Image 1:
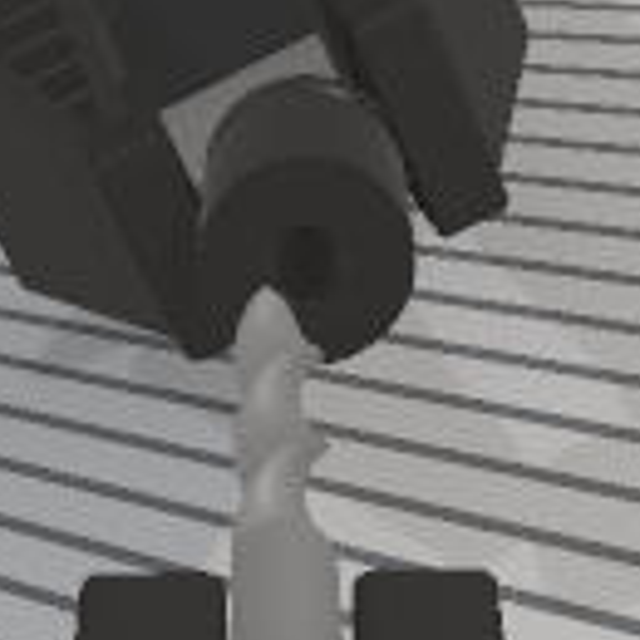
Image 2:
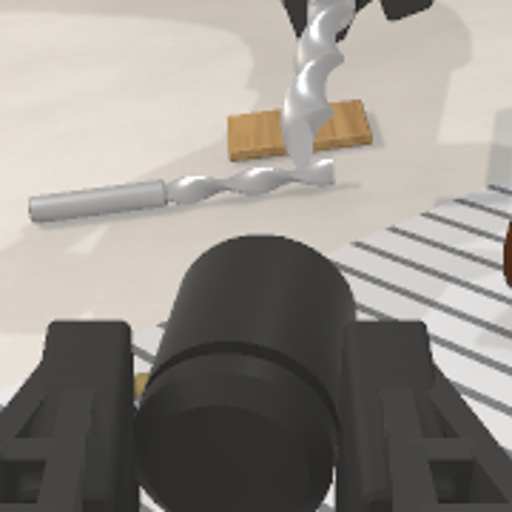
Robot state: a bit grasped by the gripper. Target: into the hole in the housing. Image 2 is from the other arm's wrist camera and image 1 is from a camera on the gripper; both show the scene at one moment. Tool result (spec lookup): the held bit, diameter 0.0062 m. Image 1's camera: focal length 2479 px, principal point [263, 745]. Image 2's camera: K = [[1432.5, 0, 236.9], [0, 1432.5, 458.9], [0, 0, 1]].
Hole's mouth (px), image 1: [306, 263]
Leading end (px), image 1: [277, 327]
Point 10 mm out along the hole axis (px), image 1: [308, 307]
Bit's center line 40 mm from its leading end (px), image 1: [284, 572]
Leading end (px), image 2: [300, 143]
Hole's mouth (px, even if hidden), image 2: [266, 314]
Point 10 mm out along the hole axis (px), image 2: [279, 263]
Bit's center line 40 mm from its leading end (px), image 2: [331, 7]
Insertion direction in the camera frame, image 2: [-0.15, 0.61, -0.78]
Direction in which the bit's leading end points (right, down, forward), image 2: [-0.14, 0.62, -0.77]
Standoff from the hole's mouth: 27 mm
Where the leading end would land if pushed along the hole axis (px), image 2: [268, 266]
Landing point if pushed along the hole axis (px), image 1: [277, 204]
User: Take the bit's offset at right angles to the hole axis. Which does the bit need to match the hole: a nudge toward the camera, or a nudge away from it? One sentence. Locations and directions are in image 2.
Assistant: It needs a nudge away from the camera.
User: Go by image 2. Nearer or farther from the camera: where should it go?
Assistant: farther
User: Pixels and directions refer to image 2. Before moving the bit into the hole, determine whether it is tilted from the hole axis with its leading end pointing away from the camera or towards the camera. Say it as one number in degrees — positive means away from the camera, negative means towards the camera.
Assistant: 0
